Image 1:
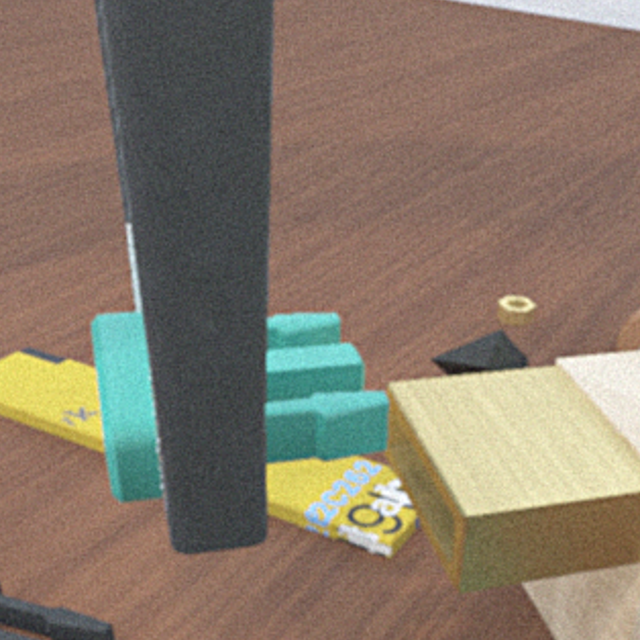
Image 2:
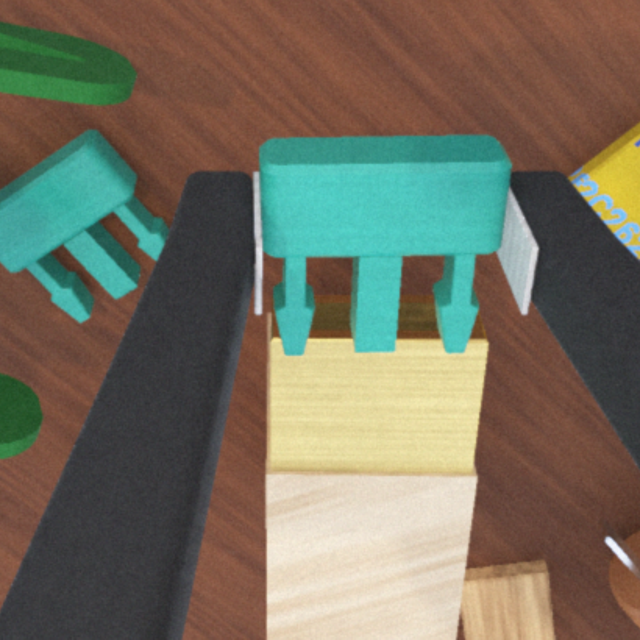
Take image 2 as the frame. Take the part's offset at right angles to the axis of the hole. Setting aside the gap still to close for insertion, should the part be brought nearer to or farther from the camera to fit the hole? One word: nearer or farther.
farther

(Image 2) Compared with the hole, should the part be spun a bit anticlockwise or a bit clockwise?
clockwise

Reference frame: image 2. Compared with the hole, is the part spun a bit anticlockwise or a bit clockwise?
anticlockwise
